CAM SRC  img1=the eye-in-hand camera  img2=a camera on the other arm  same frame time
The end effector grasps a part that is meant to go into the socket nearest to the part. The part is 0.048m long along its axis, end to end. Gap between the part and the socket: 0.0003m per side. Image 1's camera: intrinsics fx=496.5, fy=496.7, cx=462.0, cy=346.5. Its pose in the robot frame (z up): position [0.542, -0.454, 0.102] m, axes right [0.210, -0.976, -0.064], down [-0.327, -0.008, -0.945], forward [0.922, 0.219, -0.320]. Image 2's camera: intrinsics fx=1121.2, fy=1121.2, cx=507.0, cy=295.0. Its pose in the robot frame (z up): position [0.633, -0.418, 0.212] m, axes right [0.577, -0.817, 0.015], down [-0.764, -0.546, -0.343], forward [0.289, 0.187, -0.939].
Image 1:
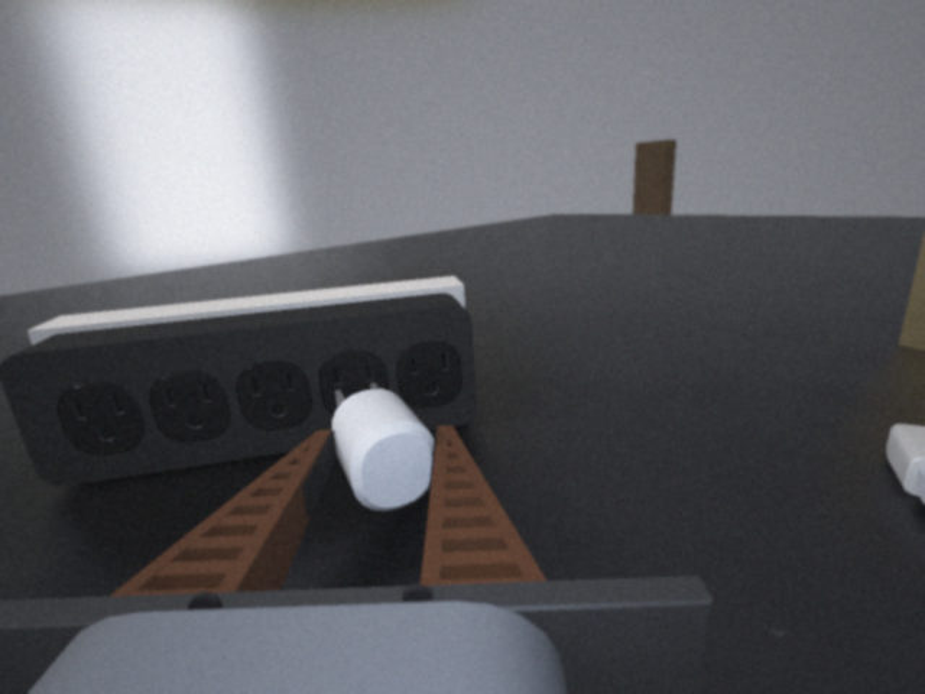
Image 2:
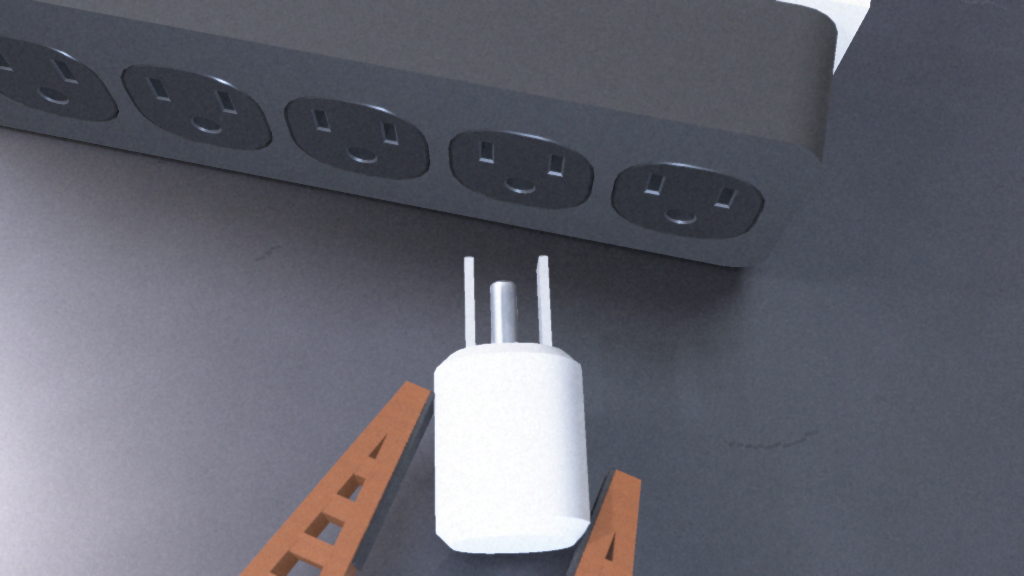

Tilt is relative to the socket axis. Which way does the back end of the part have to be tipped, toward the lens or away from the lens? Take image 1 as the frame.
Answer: Away from the lens
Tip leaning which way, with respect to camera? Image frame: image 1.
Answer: Away from the camera.
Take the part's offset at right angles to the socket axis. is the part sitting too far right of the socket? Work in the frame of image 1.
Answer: yes
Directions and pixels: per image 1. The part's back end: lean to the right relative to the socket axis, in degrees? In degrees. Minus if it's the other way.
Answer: 13
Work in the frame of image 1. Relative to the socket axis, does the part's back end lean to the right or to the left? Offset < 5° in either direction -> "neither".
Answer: right
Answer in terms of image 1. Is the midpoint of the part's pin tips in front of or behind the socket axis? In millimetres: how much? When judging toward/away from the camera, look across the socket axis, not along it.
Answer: behind, 0.6 mm
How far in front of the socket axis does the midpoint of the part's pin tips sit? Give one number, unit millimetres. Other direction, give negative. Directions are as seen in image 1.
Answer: -0.6
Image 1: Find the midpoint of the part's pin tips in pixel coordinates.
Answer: [357, 407]
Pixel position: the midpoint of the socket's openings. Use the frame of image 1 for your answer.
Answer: [354, 385]
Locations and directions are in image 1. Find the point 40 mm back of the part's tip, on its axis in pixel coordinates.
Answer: [389, 458]
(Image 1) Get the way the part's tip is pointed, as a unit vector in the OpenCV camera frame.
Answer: [-0.42, -0.27, 0.87]
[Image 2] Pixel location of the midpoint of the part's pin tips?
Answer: [504, 272]
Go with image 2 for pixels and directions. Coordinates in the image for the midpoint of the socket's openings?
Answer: [520, 171]
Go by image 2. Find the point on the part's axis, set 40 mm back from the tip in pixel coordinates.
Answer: [511, 498]
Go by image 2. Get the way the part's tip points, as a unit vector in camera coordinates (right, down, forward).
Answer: [-0.03, -0.94, 0.34]
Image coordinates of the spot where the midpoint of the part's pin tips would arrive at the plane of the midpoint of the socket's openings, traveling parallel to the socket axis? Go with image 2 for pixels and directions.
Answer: [525, 174]
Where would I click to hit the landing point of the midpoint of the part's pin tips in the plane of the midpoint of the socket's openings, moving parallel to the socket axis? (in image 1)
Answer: [357, 386]
